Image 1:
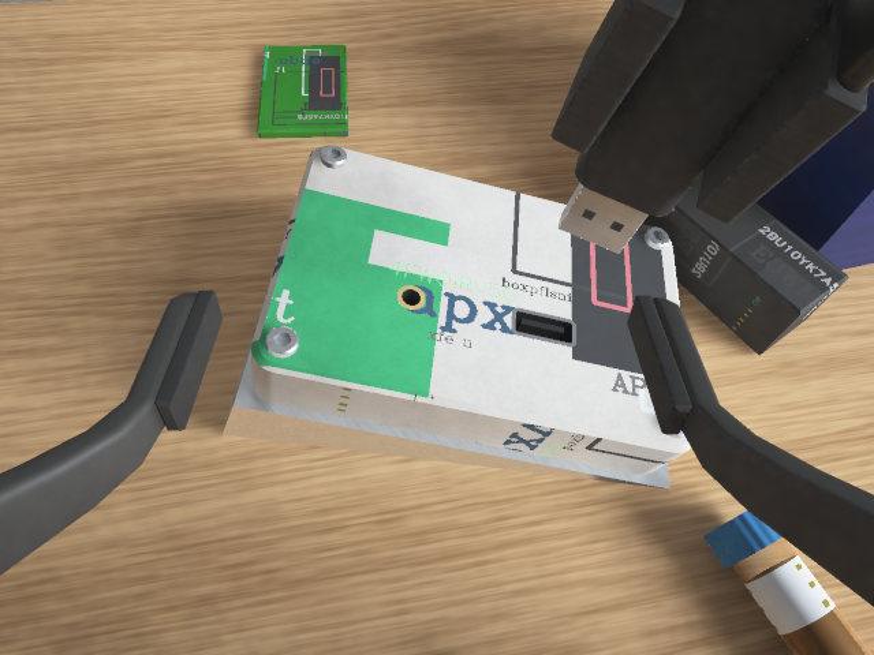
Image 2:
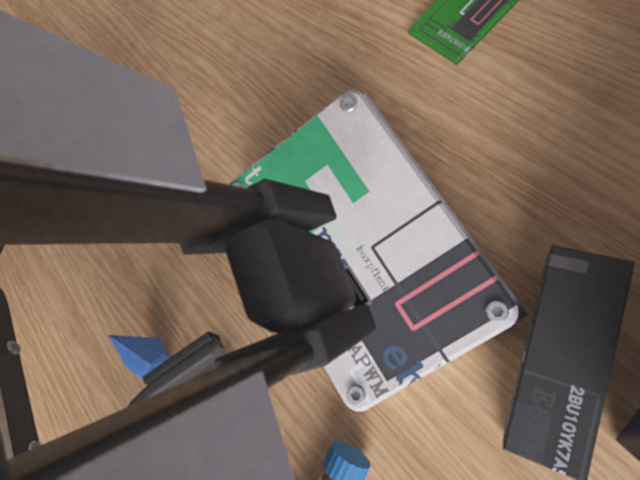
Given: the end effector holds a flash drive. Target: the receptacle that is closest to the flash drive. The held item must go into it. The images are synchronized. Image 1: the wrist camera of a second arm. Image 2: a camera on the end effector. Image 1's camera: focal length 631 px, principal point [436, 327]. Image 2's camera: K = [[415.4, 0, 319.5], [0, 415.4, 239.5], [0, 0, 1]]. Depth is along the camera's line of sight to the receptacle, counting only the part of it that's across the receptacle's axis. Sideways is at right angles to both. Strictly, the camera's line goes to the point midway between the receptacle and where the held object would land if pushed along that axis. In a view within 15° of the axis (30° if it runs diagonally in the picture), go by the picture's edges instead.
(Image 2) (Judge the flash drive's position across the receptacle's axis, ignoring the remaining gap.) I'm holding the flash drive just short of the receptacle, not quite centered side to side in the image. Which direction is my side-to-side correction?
Leftward.
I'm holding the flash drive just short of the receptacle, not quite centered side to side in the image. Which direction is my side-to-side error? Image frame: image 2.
Rightward.
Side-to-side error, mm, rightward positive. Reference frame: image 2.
3 mm
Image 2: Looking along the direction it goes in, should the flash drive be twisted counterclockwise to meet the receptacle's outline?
Yes.
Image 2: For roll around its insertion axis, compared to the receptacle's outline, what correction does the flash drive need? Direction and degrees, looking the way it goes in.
Counterclockwise 12°
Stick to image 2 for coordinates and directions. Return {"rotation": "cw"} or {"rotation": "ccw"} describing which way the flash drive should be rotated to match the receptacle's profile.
{"rotation": "ccw"}
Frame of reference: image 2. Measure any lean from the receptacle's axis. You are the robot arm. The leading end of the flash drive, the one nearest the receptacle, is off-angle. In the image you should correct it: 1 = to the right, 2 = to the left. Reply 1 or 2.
1
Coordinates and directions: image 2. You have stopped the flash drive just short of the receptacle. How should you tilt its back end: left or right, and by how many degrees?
Left, 3°
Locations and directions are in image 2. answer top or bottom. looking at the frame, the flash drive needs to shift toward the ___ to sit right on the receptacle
bottom
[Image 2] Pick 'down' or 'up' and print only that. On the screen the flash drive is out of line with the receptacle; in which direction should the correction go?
down
